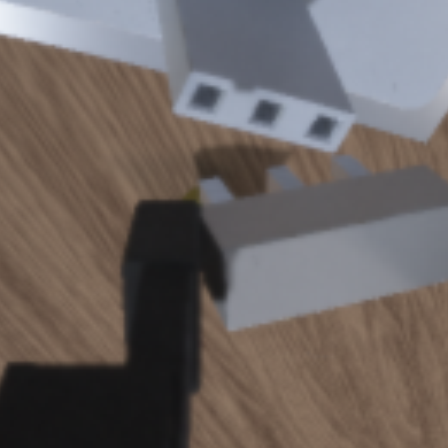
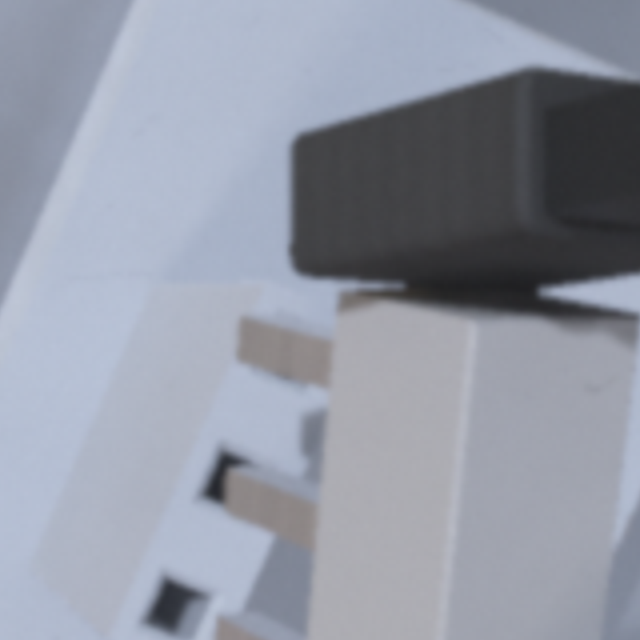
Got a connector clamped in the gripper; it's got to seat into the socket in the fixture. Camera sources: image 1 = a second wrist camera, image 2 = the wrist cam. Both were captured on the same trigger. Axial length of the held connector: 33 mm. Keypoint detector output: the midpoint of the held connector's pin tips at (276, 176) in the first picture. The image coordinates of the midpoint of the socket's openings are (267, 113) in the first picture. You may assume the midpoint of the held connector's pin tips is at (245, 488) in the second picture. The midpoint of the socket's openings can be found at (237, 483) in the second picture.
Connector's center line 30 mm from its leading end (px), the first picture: (344, 255)
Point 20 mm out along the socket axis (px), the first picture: (289, 186)
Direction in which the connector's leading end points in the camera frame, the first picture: [-0.26, -0.44, 0.86]
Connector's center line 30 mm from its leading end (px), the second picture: (496, 592)
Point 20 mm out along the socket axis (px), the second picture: (304, 507)
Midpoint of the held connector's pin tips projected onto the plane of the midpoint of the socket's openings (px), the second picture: (203, 473)
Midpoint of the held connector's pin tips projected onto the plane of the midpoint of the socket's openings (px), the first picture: (262, 126)
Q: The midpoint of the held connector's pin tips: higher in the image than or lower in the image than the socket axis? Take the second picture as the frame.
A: Higher
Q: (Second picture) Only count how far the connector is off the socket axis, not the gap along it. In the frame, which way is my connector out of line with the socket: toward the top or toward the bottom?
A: top
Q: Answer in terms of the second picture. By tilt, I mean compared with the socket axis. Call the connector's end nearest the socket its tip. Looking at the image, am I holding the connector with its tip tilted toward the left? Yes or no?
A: Yes
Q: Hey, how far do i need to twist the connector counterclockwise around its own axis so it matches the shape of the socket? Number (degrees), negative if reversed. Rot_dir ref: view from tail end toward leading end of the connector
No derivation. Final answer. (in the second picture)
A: -23
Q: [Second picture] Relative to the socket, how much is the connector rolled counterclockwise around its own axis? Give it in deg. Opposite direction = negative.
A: +23
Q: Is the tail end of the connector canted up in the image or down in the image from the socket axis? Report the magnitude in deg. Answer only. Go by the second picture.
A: Down, 8 degrees
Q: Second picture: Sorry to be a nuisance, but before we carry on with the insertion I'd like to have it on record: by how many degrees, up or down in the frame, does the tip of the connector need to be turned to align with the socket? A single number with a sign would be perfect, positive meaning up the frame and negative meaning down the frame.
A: -8°
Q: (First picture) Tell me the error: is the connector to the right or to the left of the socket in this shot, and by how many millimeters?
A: To the left, 1.6 millimeters
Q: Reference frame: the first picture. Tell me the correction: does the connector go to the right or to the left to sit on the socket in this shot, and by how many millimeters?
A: To the right, 1.6 millimeters
